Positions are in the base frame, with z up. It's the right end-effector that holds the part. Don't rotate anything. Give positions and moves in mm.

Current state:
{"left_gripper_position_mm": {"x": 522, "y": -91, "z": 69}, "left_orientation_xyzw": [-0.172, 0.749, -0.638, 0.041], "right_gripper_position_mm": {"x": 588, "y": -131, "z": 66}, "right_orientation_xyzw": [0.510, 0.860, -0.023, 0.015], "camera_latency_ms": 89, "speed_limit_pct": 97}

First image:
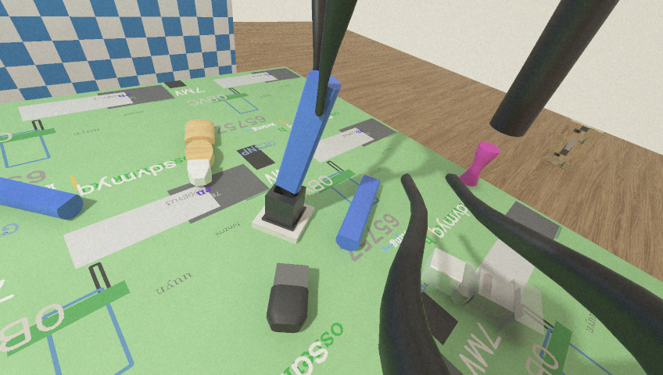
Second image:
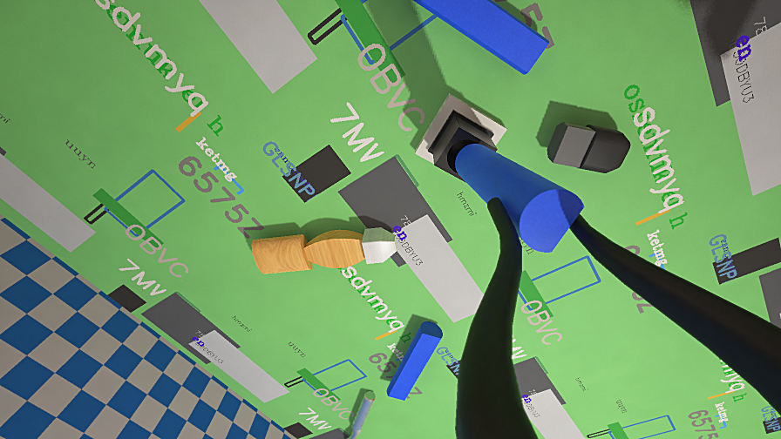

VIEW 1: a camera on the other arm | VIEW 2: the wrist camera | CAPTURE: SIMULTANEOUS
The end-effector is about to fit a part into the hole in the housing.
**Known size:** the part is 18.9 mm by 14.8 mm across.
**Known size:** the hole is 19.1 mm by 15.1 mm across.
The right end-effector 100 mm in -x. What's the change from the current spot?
{"x": -100, "y": 0, "z": 0}
